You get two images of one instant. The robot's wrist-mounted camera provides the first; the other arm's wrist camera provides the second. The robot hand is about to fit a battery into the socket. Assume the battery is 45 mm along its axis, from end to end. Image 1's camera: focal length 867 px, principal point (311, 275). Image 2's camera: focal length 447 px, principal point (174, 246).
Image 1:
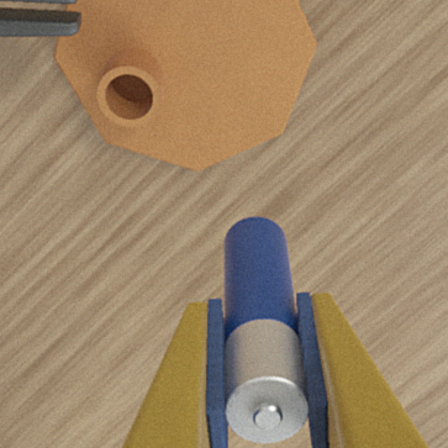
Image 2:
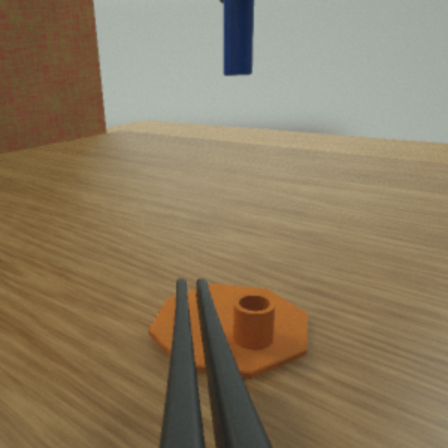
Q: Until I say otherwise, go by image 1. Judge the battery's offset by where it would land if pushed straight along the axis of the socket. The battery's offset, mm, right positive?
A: 27 mm

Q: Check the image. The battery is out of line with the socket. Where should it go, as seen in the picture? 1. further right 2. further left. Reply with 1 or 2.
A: 2

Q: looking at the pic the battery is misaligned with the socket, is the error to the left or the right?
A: to the right

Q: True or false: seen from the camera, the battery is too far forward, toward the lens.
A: True
